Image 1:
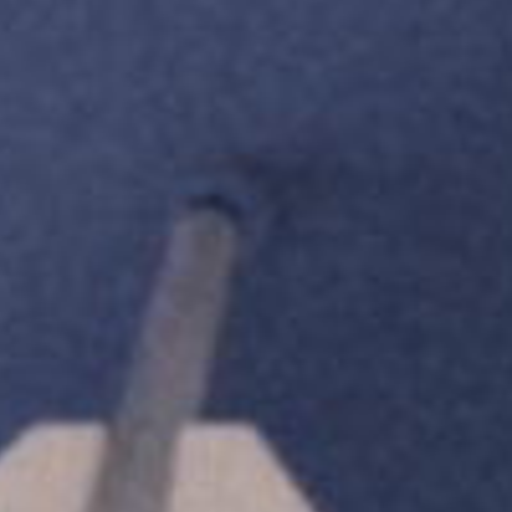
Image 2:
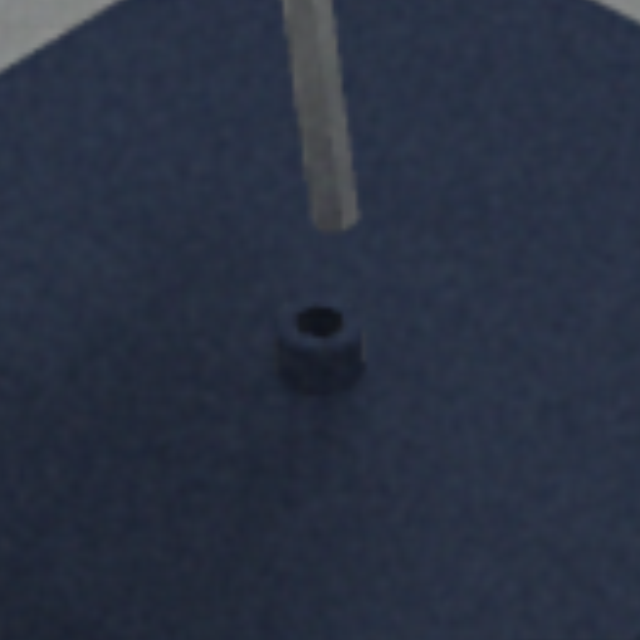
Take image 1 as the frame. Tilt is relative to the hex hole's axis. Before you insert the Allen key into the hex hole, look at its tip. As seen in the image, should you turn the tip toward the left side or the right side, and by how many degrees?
The left side, 1.5 degrees
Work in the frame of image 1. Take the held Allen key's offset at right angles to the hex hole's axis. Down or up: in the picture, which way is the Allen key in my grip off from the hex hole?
up
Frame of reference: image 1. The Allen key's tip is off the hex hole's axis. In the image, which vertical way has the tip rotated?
Up
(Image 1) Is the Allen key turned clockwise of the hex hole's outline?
No.
